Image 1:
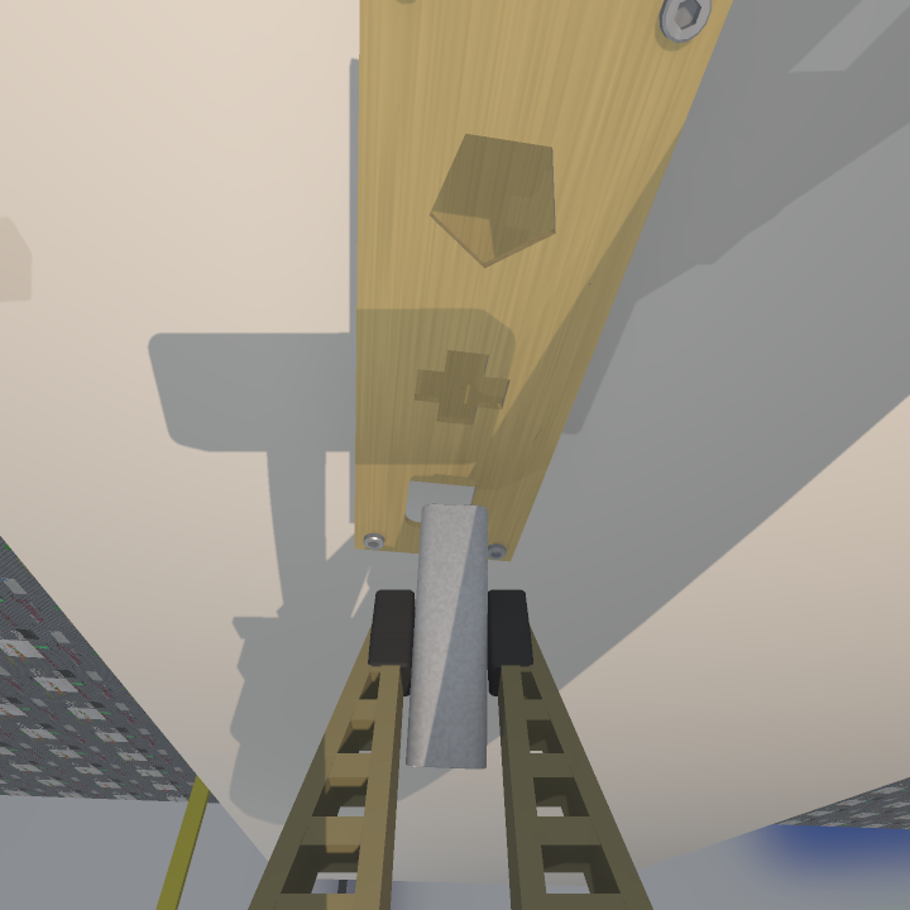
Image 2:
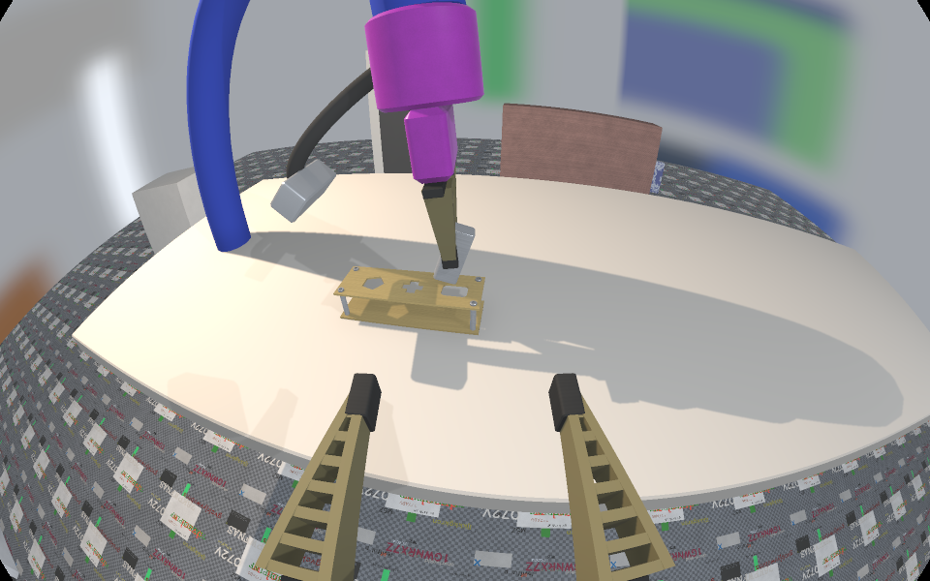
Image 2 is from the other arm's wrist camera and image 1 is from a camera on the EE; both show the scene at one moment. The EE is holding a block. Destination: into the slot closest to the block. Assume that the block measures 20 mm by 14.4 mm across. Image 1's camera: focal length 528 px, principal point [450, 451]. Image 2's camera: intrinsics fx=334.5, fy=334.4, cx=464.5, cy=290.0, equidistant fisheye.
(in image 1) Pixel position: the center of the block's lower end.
[454, 519]
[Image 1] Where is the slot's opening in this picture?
[439, 503]
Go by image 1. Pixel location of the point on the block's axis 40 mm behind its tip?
[448, 714]
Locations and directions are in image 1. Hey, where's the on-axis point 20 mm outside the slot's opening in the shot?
[437, 572]
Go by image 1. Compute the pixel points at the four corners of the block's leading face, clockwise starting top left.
[421, 503], [488, 505], [484, 533], [425, 532]
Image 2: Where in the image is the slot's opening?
[454, 290]
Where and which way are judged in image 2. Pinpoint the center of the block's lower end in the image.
[445, 276]
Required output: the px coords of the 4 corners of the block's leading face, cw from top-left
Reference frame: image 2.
[434, 268], [456, 274], [456, 285], [433, 278]
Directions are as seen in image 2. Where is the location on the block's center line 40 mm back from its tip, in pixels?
[459, 237]
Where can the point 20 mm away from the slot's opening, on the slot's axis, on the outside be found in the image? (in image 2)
[454, 270]
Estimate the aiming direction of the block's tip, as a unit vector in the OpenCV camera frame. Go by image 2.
[-0.31, 0.74, 0.60]
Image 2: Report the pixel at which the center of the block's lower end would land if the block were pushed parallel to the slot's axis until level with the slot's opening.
[445, 287]
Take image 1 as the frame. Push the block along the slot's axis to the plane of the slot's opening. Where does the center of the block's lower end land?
[455, 483]
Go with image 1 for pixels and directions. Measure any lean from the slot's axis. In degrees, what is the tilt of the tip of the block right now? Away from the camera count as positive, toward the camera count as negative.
-18°
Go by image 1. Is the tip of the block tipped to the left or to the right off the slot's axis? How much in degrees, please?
right, 1 deg
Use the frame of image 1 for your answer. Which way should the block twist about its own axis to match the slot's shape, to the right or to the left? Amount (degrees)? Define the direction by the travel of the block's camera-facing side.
right, 8 deg
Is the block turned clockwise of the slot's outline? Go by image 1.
No.
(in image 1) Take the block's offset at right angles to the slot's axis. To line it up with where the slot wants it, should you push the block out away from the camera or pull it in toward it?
Push out
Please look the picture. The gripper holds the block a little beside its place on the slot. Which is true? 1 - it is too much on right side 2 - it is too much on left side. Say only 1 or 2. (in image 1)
1
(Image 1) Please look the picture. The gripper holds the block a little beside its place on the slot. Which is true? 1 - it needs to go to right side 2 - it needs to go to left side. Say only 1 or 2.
2
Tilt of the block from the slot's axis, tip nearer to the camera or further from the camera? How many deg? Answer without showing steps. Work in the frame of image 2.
further, 3 deg
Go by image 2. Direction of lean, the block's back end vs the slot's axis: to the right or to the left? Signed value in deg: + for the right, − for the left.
18
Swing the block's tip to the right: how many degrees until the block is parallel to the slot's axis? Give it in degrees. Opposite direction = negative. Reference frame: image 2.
18
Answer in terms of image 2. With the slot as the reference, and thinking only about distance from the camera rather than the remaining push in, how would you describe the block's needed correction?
Closer to the camera
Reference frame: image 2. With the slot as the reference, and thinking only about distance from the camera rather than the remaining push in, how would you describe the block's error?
Further from the camera than the target
